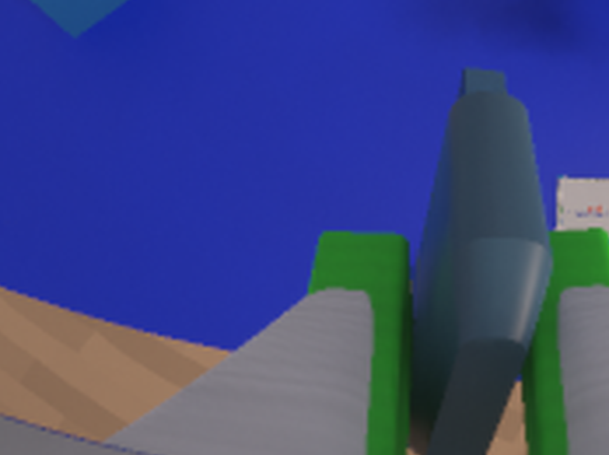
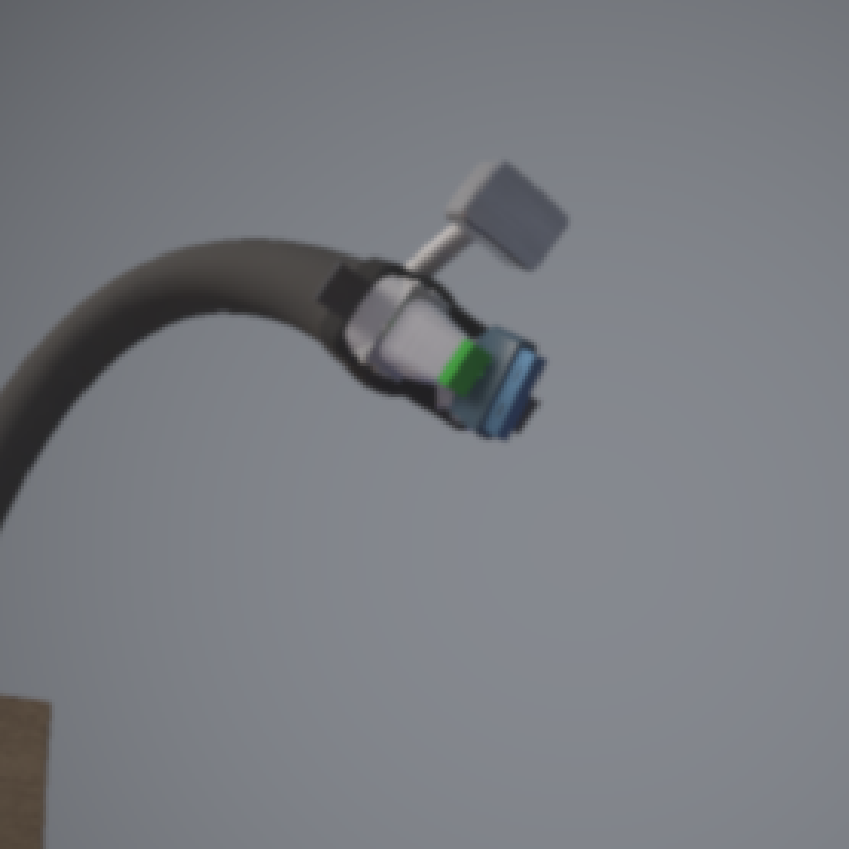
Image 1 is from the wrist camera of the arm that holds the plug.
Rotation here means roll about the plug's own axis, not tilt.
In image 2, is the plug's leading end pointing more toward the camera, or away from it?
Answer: Toward
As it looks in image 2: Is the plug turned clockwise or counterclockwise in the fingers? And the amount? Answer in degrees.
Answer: Counterclockwise, 10°
